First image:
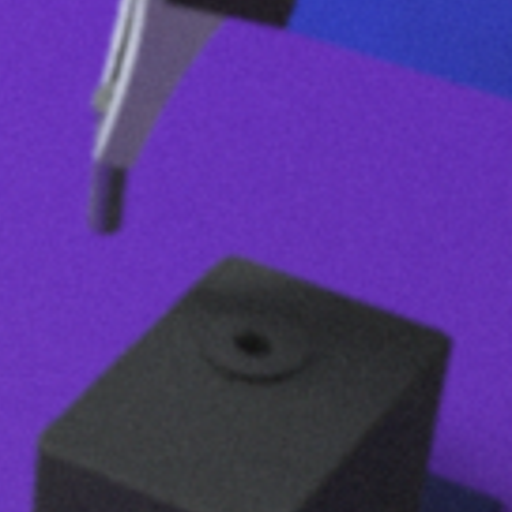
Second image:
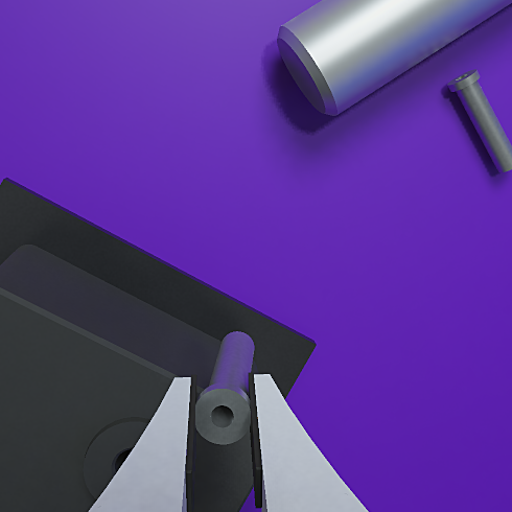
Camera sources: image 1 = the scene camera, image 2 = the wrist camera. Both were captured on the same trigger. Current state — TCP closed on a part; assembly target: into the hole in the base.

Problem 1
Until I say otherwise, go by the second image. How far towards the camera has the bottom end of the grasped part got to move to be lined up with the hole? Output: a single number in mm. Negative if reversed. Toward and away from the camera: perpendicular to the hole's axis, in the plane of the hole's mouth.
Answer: -25.5
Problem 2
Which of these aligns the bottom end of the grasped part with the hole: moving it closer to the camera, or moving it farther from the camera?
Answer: Farther
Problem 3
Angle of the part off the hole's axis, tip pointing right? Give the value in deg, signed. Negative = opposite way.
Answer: 10
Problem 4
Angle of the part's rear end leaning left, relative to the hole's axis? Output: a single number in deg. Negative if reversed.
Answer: 10
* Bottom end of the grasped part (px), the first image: (105, 222)
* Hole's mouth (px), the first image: (255, 343)
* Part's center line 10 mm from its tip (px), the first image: (110, 178)
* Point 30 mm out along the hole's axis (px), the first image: (277, 189)
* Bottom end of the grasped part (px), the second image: (237, 347)
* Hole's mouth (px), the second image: (131, 466)
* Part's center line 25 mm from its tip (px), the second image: (224, 408)
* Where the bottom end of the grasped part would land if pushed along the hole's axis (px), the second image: (232, 330)
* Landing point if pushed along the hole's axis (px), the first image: (101, 269)
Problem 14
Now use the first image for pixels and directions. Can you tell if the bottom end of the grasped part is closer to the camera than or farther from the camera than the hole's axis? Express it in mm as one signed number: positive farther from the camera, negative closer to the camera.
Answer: 17.7
